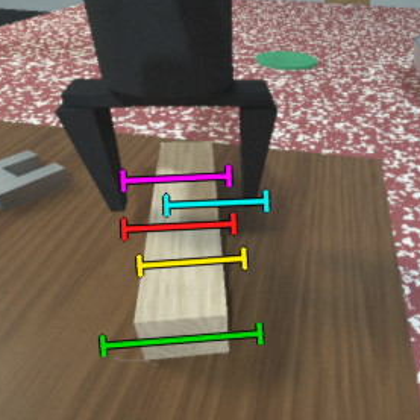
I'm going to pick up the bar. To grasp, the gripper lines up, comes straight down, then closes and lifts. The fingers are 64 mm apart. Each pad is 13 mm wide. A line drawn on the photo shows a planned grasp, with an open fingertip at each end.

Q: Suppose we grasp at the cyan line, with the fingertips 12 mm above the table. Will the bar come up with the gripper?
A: No.
